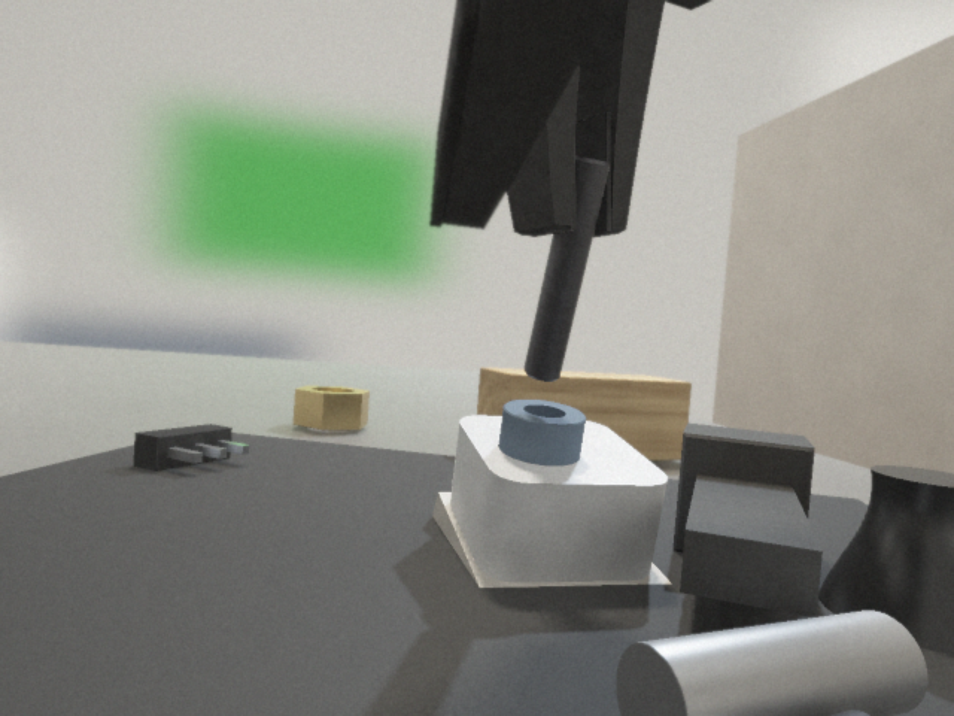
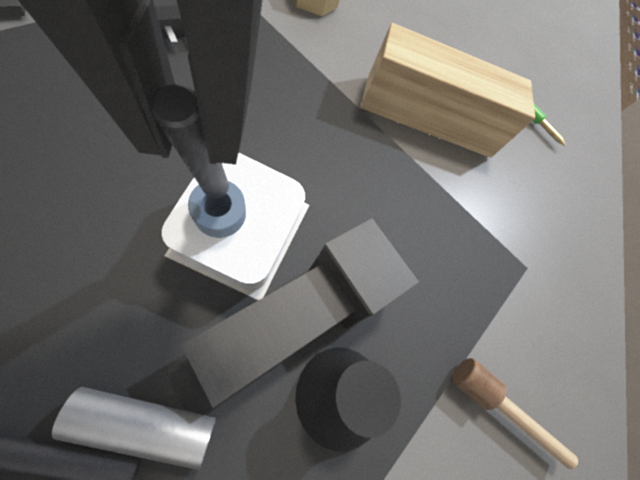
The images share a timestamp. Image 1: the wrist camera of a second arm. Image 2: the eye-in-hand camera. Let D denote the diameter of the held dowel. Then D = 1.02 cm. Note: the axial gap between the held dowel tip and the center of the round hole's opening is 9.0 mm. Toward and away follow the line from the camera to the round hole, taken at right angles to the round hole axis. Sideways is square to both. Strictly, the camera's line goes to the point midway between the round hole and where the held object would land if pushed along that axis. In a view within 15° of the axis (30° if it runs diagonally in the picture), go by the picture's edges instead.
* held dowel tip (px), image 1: (541, 375)
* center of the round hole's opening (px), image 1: (544, 411)
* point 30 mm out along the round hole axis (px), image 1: (560, 302)
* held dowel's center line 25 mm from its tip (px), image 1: (561, 287)
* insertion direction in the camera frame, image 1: [-0.12, 0.97, 0.21]
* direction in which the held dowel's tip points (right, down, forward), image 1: [-0.18, 0.93, 0.31]
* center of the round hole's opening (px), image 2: (216, 203)
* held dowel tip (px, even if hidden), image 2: (215, 186)
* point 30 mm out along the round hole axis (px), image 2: (205, 168)
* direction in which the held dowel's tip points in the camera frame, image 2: [-0.16, 0.15, 0.98]
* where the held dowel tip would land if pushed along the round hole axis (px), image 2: (218, 195)
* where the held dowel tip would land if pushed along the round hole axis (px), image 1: (536, 407)
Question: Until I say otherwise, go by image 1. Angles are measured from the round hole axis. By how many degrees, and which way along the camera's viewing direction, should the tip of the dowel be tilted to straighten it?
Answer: 6° toward the camera
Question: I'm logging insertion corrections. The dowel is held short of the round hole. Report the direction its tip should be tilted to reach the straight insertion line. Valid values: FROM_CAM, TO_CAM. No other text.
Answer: TO_CAM
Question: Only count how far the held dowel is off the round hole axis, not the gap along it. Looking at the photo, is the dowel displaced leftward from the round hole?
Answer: Yes
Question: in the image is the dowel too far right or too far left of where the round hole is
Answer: too far left
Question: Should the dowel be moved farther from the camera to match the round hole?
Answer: No
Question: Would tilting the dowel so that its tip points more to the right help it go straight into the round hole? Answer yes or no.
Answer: yes
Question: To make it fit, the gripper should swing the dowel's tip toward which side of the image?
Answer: Right
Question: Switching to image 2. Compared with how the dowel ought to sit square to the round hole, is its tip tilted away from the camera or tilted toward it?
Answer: Away from the camera
